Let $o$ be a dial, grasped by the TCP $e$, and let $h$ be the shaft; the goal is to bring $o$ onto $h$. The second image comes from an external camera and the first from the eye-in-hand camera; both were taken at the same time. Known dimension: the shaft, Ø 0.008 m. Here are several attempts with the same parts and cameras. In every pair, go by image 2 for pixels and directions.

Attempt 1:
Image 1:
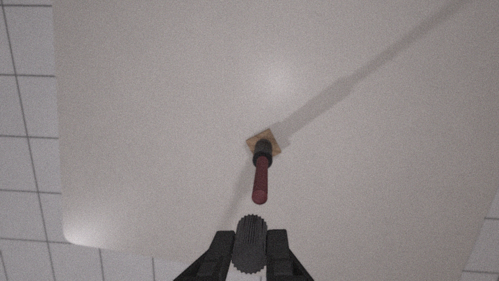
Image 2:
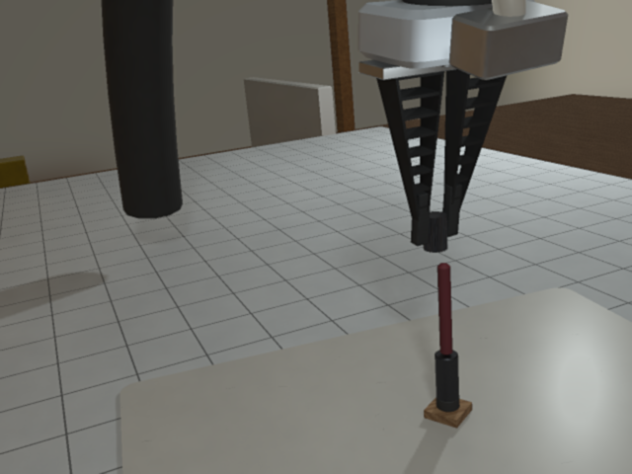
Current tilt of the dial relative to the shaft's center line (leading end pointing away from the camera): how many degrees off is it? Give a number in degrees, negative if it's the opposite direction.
0

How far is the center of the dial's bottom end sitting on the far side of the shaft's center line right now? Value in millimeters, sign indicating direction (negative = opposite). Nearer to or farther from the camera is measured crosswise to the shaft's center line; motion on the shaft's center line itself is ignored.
11.9
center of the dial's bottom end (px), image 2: x=435, y=248
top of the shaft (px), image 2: x=443, y=263

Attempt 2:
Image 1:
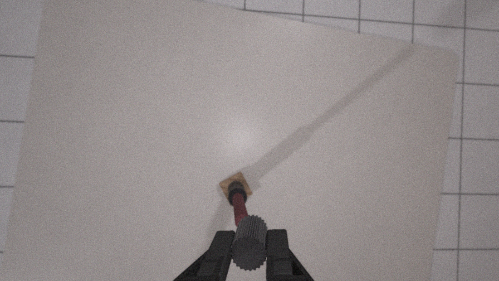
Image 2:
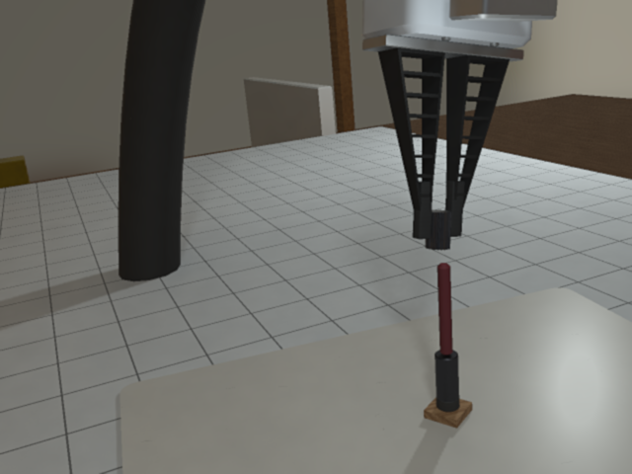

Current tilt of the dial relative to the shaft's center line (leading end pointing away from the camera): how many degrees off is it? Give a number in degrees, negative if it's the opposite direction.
-11

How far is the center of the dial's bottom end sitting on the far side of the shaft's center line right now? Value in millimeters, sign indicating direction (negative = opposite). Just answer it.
-2.5
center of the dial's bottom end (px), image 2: x=437, y=248
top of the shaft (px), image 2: x=443, y=263
